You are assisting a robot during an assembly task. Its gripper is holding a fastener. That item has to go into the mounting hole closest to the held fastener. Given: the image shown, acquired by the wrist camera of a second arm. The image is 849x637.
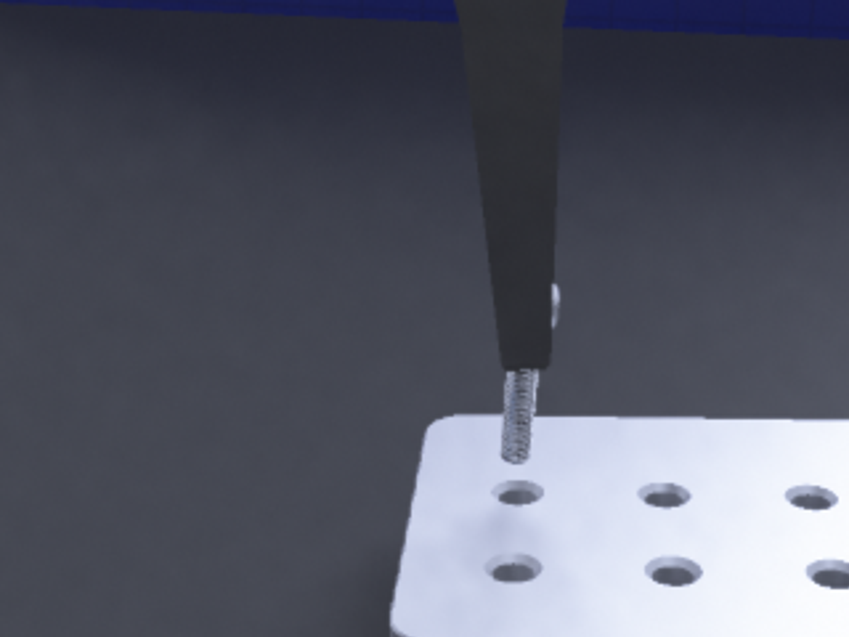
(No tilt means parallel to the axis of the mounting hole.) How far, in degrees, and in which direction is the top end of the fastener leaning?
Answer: 3.6° to the right
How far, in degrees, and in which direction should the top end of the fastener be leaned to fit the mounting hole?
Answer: 3.6° to the left
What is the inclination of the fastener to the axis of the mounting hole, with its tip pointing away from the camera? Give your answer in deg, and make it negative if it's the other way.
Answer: 16.4
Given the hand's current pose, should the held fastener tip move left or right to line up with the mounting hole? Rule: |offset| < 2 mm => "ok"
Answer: ok
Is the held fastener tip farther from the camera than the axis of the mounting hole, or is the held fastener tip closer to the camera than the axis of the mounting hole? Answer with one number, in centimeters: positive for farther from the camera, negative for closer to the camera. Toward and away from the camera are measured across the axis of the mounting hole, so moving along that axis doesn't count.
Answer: 0.01
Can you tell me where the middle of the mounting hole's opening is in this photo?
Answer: (517, 492)
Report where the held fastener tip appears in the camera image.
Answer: (514, 455)
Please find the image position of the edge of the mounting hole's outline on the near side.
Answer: (517, 501)
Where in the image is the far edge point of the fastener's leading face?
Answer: (515, 445)
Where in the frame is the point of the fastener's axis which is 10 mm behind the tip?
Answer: (518, 410)
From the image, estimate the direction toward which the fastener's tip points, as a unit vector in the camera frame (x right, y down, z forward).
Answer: [-0.05, 0.77, 0.64]
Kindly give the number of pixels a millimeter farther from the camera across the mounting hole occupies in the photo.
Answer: 2.8
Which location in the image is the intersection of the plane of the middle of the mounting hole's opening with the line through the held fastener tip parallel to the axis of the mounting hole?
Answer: (514, 492)
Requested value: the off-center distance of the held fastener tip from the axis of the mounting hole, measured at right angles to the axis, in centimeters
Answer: 0.05
